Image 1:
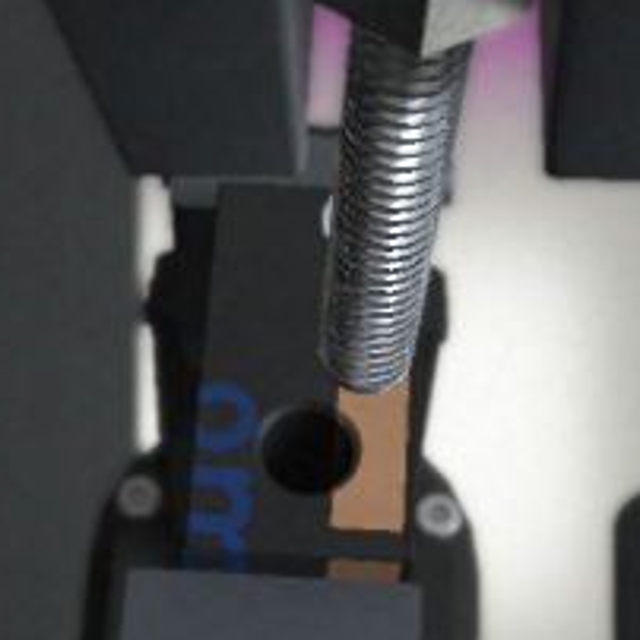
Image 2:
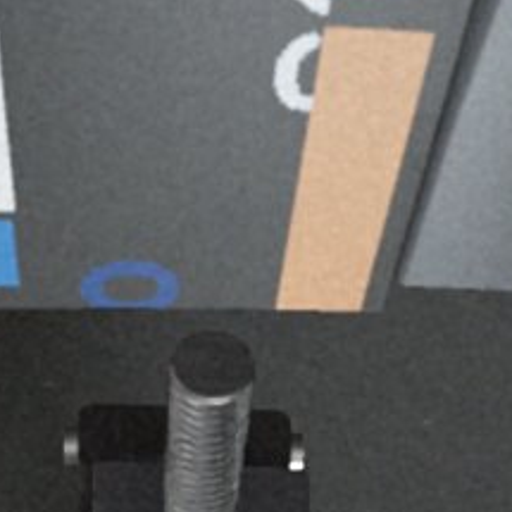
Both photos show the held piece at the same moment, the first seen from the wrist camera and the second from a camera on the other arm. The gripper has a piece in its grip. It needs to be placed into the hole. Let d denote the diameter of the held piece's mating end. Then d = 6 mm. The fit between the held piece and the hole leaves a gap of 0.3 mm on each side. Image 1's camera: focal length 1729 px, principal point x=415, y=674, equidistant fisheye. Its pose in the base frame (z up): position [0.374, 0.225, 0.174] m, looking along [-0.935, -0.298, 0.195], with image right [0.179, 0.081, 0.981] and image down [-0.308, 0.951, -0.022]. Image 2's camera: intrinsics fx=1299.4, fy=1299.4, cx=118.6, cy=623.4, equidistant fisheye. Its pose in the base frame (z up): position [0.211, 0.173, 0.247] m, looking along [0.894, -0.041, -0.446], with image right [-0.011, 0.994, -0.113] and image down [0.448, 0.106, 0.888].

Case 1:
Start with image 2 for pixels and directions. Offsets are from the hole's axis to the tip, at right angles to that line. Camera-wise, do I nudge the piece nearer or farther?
farther

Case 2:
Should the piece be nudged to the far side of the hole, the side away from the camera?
Yes

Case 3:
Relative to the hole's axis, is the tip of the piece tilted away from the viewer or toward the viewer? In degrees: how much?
Away, 0.3 deg
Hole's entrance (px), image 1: x=307, y=448
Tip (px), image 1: x=365, y=355
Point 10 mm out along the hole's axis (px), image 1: x=311, y=382
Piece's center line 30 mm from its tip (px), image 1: x=406, y=69
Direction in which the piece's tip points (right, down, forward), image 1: [-0.09, 0.29, 0.95]
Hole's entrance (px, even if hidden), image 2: x=235, y=207
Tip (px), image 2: x=212, y=364
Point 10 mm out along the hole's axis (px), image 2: x=224, y=301
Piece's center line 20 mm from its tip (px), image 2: x=200, y=499
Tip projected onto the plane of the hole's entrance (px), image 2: x=225, y=249
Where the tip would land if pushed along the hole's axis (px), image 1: x=354, y=441

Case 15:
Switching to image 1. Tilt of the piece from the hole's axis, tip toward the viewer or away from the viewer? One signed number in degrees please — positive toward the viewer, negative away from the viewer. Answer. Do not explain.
-0.8

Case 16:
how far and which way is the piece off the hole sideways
3 mm right

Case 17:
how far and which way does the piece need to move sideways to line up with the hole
3 mm left
